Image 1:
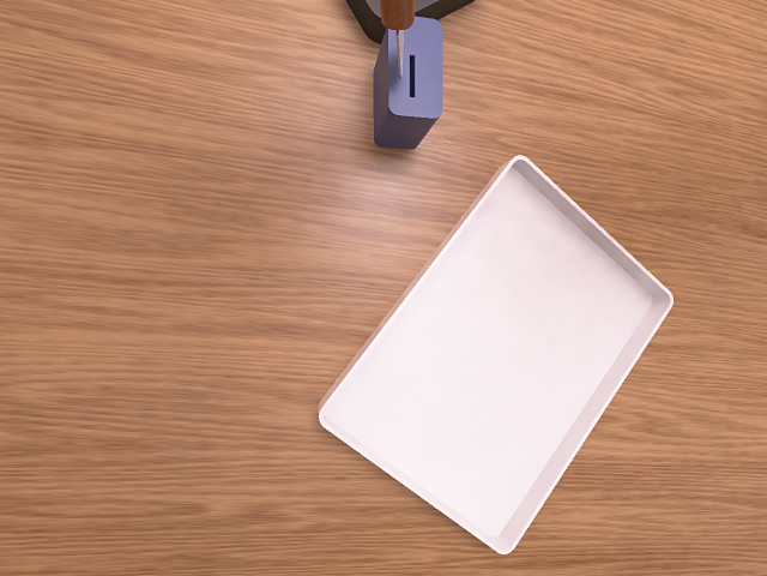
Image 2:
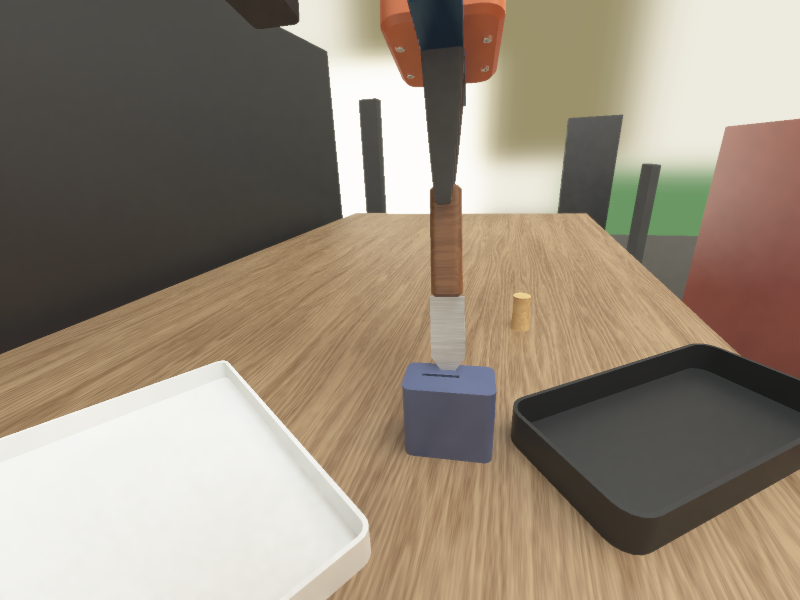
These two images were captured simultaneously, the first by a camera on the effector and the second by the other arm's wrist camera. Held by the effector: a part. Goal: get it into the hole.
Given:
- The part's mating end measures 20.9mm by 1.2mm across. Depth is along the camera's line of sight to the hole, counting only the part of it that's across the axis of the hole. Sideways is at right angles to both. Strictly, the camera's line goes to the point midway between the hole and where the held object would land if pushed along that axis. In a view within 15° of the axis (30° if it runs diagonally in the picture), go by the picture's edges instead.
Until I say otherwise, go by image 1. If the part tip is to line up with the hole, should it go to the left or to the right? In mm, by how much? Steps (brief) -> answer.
Lower end at (401, 66), hole at (412, 76)
Gap along the axis ≈ 0.4 mm
Pushed straight in, it lands at (401, 67)
Its miss has a component of 13.4 px to the left
Scale that way ≈ 1.92 px/mm
Offset = 13.4 / 1.92 = 7.0 mm
So: Right, 7.0 mm
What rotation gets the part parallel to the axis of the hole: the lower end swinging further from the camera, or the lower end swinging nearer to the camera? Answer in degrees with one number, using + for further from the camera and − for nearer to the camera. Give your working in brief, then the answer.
Lower end at (401, 66)
50 mm back along its center line: (398, 3)
If it were straight, that would be at (429, 1)
The difference has a component of 15.5 px nearer to the camera
At about 2.27 px/mm, that's 15.5 / 2.27 = 6.8 mm
Its back end leans asin(6.8 / 50) = 8° that way, so its lower end points further from the camera
So: -8
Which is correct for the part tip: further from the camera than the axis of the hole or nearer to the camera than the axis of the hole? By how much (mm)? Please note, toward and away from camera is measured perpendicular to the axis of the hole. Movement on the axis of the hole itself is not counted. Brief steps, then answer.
Image 1: lower end at (401, 66), hole at (412, 76)
Image 2: lower end at (448, 369), hole at (440, 375)
Let g be the gap along the axis, d the offset away from image 1's camera, and s the offset to the right in image 1
s ≈ -7.0 mm
In image 1 it looks 1.3 mm out along the axis: 0.52 g + 0.85 d + 0.02 s = 1.3
In image 2 it looks 3.3 mm out along the axis: 0.84 g - 0.26 d - 0.48 s = 3.3
Solving: g = 0.4 mm, d = 1.5 mm
So: Further, 1.5 mm
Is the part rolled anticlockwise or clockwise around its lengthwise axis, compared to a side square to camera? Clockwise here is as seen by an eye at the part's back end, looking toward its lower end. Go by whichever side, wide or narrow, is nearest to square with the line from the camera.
Clockwise
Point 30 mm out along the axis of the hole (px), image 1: (428, 42)
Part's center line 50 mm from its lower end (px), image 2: (447, 289)
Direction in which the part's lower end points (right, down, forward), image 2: [0.03, 0.99, 0.10]
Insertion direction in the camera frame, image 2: [0.04, 0.93, 0.36]
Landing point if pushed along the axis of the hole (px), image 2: (448, 370)
